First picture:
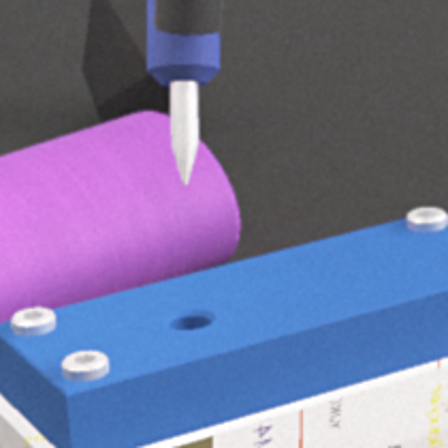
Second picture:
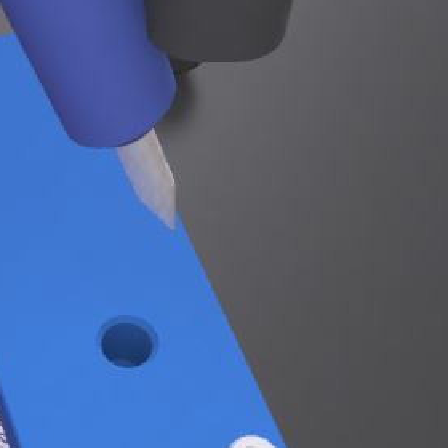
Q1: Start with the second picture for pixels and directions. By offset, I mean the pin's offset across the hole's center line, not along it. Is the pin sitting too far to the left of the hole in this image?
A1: No
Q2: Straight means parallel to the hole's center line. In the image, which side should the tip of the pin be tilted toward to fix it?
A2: Left
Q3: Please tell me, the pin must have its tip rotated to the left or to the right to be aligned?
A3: To the left.
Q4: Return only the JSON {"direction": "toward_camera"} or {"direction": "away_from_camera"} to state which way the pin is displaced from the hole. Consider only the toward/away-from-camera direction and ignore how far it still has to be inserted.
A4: {"direction": "away_from_camera"}
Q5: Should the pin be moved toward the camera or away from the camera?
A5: toward the camera
